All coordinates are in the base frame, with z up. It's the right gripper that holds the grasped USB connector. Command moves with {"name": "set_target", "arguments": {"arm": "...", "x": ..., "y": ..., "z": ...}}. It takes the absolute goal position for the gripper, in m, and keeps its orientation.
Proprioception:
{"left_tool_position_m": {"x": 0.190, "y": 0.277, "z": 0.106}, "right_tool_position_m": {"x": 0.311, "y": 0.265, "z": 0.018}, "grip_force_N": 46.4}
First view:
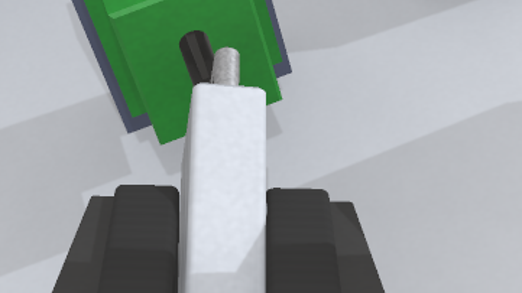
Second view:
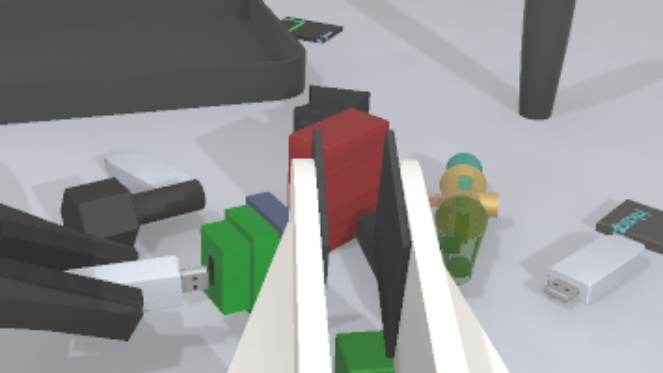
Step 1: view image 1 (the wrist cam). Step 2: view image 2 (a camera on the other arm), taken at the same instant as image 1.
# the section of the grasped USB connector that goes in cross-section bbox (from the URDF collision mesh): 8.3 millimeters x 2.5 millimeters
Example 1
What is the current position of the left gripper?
{"x": 0.190, "y": 0.277, "z": 0.106}
